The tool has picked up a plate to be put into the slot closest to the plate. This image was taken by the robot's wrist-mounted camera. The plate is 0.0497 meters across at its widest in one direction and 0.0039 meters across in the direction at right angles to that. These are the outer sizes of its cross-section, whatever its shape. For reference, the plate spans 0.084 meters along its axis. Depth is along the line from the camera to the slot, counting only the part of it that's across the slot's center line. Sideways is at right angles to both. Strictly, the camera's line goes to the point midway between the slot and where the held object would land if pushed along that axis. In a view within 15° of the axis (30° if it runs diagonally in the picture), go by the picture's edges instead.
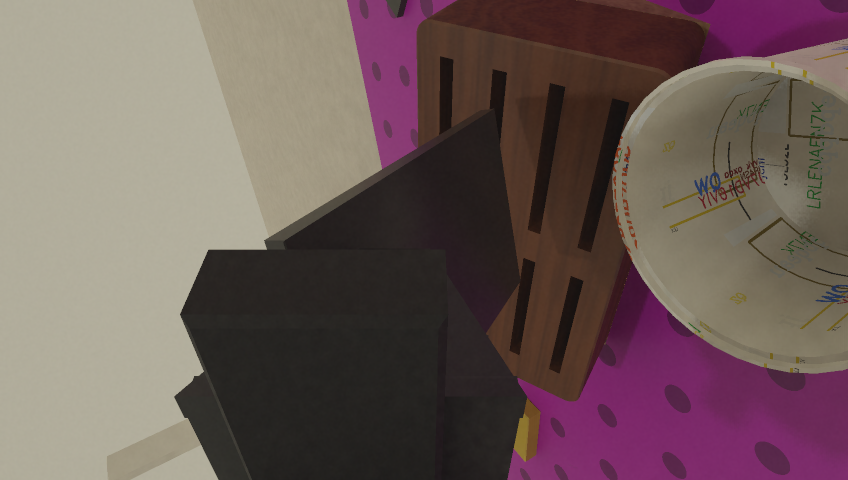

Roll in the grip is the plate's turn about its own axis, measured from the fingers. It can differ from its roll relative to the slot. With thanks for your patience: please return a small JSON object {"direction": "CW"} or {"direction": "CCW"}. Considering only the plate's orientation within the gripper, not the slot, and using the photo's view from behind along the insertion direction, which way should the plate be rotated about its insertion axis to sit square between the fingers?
{"direction": "CW"}
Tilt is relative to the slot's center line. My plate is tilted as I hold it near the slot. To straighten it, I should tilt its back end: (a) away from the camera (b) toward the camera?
a
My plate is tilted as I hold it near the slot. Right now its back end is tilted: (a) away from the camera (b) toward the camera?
b
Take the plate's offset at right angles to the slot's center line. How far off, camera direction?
4 mm too far from the camera.
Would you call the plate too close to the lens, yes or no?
No
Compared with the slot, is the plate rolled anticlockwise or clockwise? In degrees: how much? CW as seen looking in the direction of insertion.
19.4° anticlockwise
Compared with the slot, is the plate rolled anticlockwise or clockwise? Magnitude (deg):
19.4° anticlockwise
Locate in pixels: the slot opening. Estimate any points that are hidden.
(544, 166)
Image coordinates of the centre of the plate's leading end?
(501, 199)
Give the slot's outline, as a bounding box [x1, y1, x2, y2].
[527, 82, 565, 234]
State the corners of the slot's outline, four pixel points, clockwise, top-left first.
(549, 82), (565, 86), (540, 234), (527, 229)
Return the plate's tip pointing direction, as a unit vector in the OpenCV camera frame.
[0.44, -0.40, 0.80]
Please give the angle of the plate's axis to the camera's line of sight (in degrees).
28.3
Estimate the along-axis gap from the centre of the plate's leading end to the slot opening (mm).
18
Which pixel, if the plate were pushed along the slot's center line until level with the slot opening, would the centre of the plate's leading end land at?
(528, 167)
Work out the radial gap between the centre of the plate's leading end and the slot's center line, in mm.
5
